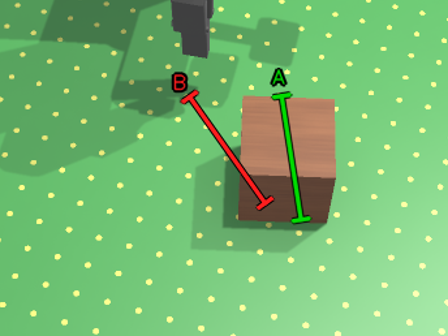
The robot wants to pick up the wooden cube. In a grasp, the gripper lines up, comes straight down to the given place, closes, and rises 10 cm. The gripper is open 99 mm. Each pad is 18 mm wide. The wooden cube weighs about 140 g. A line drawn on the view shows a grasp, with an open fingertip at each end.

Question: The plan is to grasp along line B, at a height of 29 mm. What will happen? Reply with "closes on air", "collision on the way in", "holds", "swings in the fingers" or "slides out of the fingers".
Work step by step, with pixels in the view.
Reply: Open fingertips: [189, 96] and [265, 203]
Way in: a finger hits the wooden cube at [281, 176].
Answer: collision on the way in
